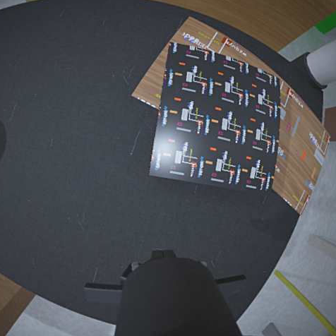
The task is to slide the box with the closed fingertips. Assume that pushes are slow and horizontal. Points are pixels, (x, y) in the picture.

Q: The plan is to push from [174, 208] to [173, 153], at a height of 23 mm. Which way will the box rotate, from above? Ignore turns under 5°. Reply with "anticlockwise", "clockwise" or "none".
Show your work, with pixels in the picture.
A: In the picture, it goes mostly up.
The center of mass is at [219, 120].
The push's line passes left of the center of mass.
Pushing up, left of the center of mass, turns it clockwise.
Answer: clockwise
